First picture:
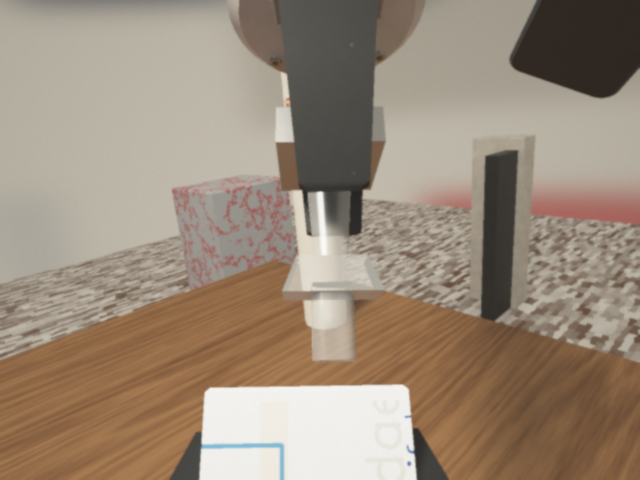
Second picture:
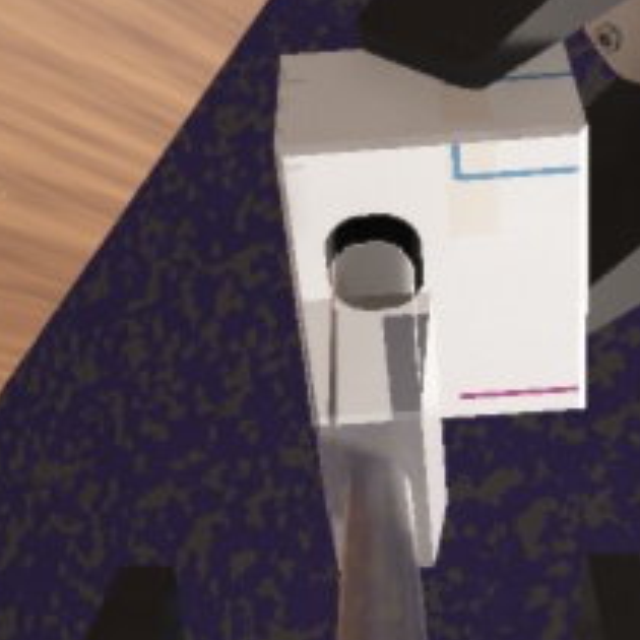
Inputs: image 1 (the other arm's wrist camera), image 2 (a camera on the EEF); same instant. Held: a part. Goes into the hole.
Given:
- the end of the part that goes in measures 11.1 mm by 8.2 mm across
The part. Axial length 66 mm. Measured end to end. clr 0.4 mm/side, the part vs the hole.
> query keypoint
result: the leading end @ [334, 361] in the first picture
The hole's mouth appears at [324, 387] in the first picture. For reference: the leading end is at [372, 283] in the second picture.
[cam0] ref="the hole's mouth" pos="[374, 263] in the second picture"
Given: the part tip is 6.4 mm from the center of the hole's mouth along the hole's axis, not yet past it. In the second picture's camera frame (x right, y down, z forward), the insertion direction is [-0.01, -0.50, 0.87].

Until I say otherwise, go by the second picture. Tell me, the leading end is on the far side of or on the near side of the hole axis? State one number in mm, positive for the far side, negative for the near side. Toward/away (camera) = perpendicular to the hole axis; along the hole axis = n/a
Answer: -3
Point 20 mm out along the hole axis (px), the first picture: [322, 307]

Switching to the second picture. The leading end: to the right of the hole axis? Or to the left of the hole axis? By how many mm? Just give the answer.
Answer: 0 mm

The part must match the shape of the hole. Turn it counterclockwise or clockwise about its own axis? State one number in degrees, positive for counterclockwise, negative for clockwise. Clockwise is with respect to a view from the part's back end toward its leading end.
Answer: 0
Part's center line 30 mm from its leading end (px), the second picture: [379, 527]
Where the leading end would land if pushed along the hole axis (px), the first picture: [335, 387]
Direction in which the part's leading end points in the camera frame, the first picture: [0.01, 0.94, -0.34]
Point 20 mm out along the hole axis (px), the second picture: [379, 402]

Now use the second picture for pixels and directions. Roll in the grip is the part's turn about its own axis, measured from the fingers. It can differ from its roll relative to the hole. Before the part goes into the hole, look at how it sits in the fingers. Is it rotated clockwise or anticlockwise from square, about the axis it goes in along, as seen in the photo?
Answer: It's rotated anticlockwise from square.
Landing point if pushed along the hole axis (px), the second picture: [371, 244]
